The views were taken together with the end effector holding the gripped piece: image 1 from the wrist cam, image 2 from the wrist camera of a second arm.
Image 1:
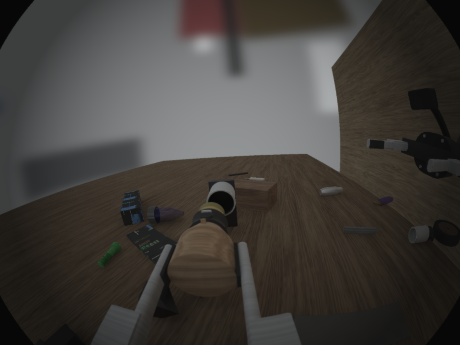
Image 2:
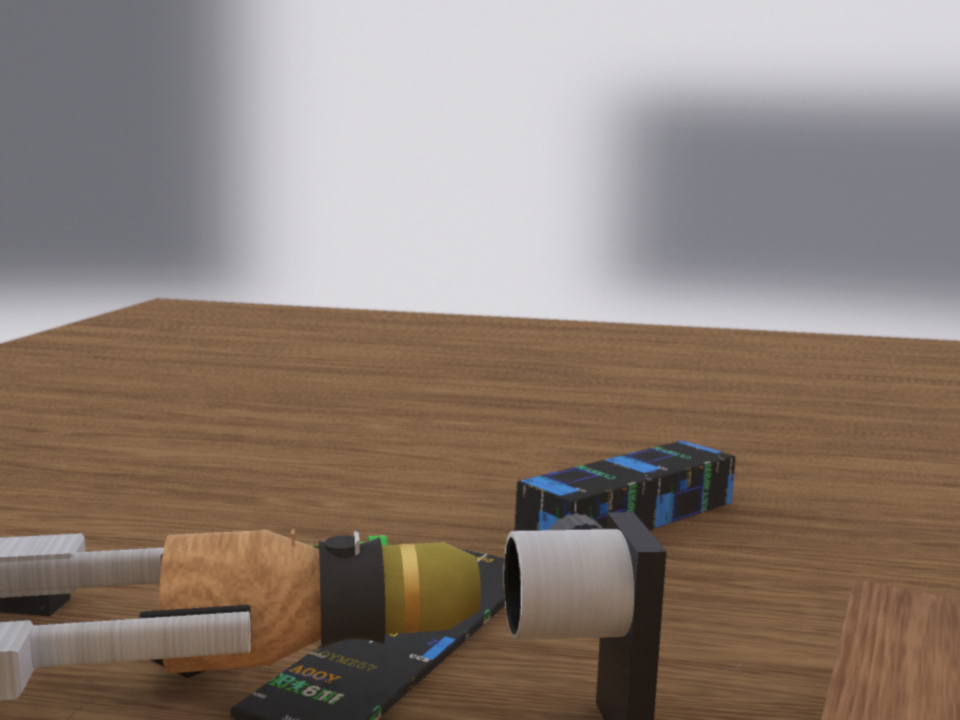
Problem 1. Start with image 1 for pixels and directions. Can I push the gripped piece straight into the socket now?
No. Swing the gripped piece's tail end 2 degrees to the left, pivoting on its tip. Move the gripped piece 7.2 mm to the right and 5.3 mm toward the viewer. Then guide it straight in.
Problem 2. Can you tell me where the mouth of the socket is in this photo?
[220, 203]
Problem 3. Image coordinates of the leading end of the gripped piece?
[212, 210]
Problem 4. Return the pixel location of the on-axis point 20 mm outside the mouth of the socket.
[219, 211]
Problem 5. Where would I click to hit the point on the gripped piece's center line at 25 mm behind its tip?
[210, 222]
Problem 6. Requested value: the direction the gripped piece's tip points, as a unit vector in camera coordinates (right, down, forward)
[-0.03, -0.22, 0.98]
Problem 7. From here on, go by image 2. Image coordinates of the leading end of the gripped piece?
[476, 583]
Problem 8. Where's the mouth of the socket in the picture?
[512, 585]
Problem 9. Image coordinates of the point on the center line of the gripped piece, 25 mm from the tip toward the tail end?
[391, 589]
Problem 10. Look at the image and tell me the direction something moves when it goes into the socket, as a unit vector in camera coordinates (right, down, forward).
[0.99, 0.01, 0.15]
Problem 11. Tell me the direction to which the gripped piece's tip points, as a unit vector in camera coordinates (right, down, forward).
[0.99, -0.02, 0.17]
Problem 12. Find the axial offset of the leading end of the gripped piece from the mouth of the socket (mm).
9.2
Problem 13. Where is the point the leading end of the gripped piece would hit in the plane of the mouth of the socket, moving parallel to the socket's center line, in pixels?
[506, 582]
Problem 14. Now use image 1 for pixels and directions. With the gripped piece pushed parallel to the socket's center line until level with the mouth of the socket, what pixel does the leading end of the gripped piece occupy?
[213, 206]
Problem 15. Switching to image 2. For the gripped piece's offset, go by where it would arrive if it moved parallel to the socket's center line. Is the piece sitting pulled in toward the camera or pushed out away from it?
Pushed out away from the camera, 8.9 mm.
